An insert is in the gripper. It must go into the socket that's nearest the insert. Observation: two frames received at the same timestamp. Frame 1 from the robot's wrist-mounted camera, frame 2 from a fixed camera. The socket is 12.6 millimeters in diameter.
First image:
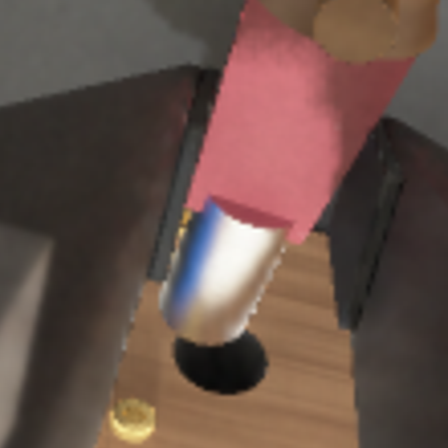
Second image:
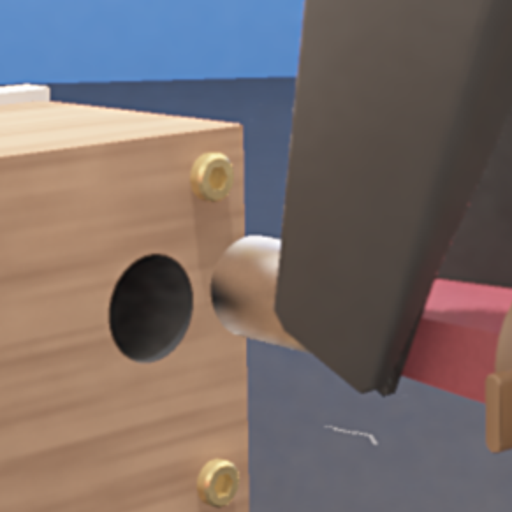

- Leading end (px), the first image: (202, 309)
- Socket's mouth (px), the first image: (220, 356)
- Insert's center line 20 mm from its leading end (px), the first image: (253, 194)
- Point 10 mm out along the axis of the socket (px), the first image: (237, 305)
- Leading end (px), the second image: (248, 285)
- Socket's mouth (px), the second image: (151, 308)
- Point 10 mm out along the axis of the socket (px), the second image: (210, 322)
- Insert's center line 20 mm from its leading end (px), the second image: (370, 312)
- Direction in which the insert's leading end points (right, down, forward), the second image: [-0.61, -0.10, 0.79]
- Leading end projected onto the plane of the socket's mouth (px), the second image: (179, 270)
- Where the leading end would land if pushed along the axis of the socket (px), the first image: (184, 369)

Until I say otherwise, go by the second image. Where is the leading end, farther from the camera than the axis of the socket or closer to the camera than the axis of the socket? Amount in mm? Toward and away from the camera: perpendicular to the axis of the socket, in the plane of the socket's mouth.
2.8 mm farther

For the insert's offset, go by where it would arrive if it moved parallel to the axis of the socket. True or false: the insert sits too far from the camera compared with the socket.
True

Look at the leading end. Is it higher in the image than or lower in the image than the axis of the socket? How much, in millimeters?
4.9 mm higher

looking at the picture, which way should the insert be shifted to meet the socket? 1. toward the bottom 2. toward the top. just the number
1

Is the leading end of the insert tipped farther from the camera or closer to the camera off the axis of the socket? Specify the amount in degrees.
5.1° farther
